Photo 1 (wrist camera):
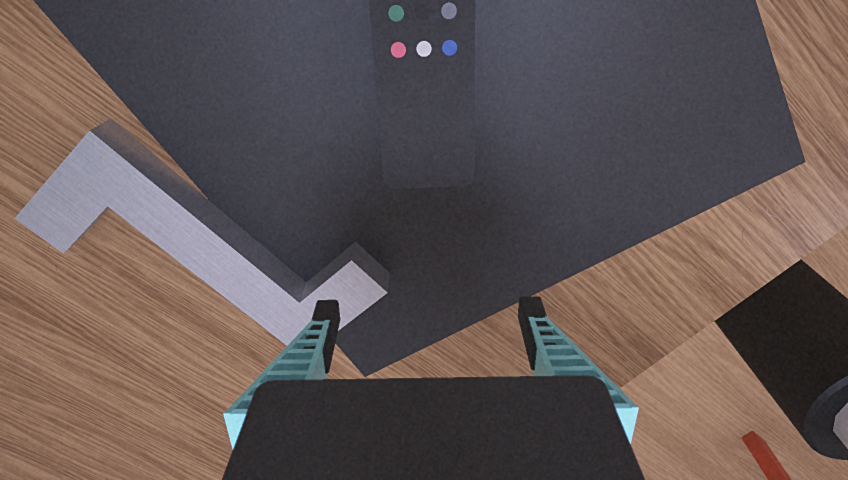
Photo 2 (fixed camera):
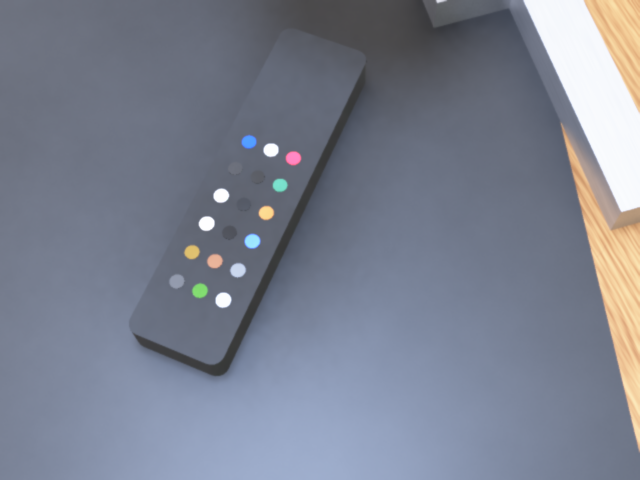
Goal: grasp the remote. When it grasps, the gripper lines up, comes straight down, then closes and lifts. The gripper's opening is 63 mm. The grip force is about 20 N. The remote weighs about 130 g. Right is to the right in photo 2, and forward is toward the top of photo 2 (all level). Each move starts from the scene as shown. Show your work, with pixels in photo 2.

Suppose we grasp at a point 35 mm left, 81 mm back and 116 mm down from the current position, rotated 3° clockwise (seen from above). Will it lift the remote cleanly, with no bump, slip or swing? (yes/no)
Open fingertips: [202, 162] and [315, 213]
Their height above the table: 14 mm
Way in: clear.
The fingers overlap it by 6 mm from their tips.
Width at the pads: 47 mm
Once gripped, the pads press on it head-on.
Weight: about 130 g
Center of mass: [255, 192], 2 mm horizontally from the middle of where it's gripped
The pads can hold that.
Answer: yes

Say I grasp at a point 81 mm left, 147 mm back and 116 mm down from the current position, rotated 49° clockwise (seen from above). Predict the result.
Open fingertips: [141, 255] and [170, 378]
Their height above the table: 14 mm
Way in: clear.
The fingers overlap it by 5 mm from their tips.
They meet a corner or a slope.
That's too steep for friction to hold.
Answer: It slips out as the fingers close.
